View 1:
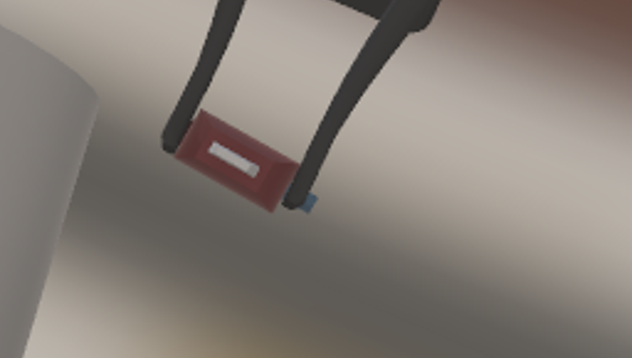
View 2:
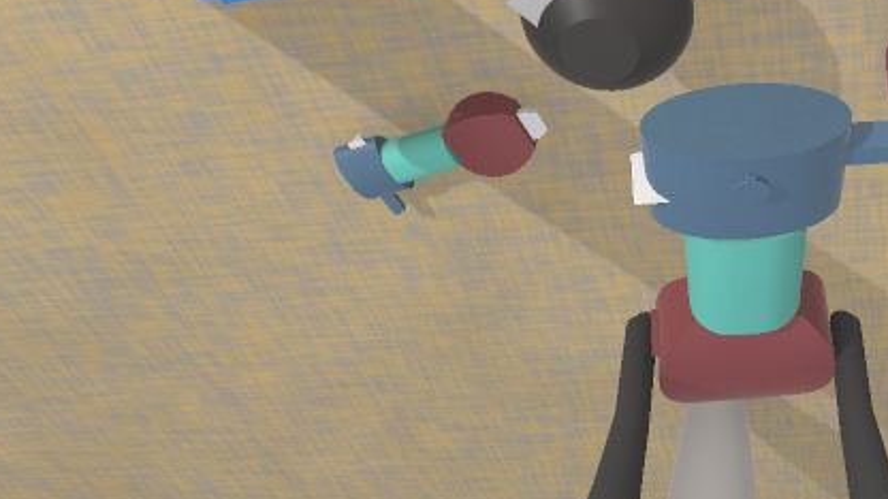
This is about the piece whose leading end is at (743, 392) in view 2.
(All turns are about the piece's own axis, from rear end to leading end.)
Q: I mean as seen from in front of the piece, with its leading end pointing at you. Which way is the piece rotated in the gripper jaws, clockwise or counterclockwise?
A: Clockwise
